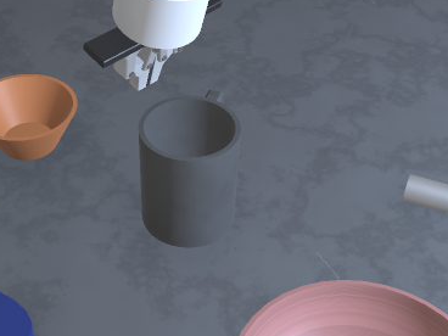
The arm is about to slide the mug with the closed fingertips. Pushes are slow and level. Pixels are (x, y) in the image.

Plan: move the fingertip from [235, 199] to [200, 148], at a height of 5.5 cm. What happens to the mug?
It slides, and turns counterclockwise by about 15° (seen from above).
